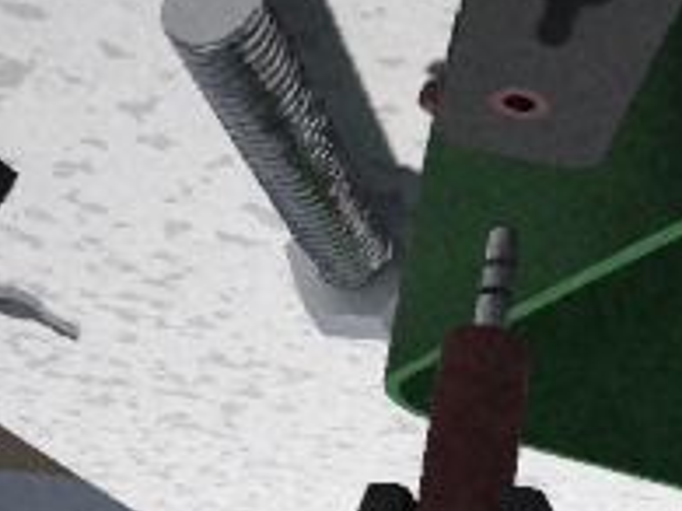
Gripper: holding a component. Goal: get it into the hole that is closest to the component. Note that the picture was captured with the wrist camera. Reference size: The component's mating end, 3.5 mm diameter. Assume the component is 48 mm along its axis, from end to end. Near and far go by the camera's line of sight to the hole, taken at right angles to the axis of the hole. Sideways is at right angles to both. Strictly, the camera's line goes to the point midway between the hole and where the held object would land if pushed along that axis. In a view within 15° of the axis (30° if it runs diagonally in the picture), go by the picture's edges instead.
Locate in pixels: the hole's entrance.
[519, 103]

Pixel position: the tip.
[506, 232]

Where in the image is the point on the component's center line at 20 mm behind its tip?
[479, 399]

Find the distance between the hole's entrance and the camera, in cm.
17.1 cm

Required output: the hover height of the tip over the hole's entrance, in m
0.0175

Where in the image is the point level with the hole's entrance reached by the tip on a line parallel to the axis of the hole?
[531, 90]

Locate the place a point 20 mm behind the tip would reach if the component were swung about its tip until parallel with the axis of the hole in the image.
[479, 412]

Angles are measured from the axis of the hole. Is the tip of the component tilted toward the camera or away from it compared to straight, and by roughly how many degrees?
Away from the camera, 10°

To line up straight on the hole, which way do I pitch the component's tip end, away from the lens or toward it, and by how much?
Toward the lens, 10°

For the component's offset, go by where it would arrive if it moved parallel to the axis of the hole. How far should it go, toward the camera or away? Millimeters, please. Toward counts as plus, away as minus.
-3.4 mm

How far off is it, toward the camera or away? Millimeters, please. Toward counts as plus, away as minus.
+3.4 mm

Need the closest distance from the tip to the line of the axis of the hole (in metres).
0.0036
